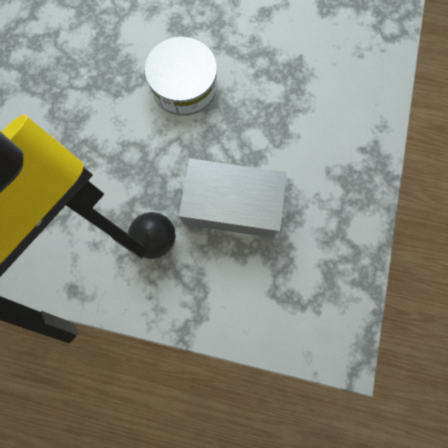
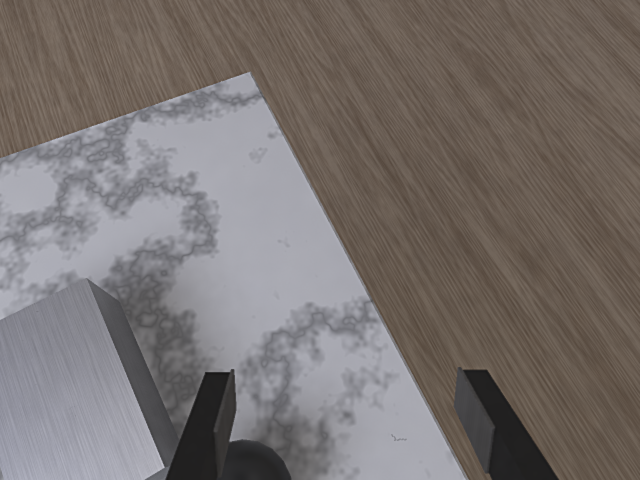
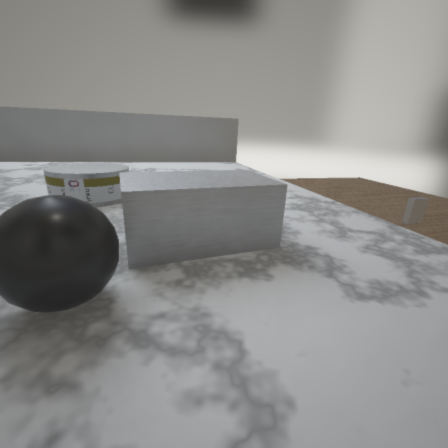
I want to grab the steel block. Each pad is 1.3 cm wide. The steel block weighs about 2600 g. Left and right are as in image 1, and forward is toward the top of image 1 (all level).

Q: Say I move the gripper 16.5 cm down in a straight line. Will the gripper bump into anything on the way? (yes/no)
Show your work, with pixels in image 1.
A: Path of the gripper's tip: (108, 291) to (158, 289)
Height above the table: 15.9 cm to -0.6 cm
After 13.0 cm, a finger hits the ball at (159, 250).
Answer: yes
